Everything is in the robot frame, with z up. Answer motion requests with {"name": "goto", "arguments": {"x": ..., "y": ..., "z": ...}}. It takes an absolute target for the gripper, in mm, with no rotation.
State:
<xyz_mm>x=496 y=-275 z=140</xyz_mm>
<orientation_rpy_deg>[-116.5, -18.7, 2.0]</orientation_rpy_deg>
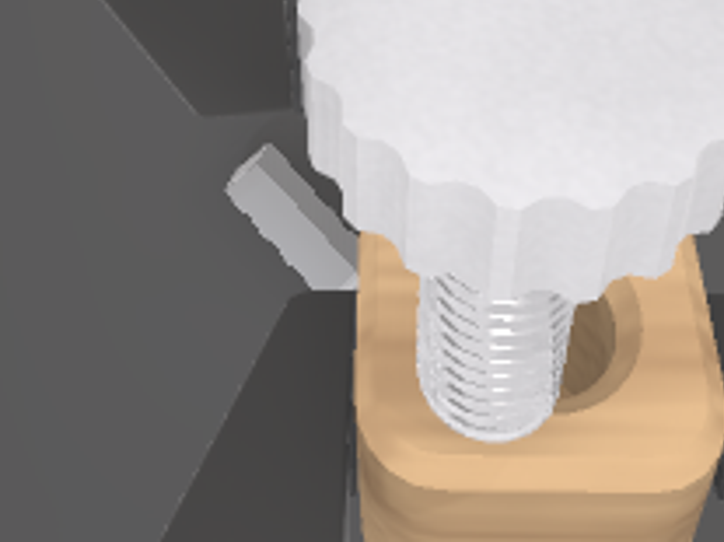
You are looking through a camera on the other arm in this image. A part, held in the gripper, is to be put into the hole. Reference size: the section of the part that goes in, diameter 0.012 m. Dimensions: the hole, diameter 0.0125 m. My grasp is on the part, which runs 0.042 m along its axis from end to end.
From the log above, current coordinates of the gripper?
x=496 y=-275 z=140
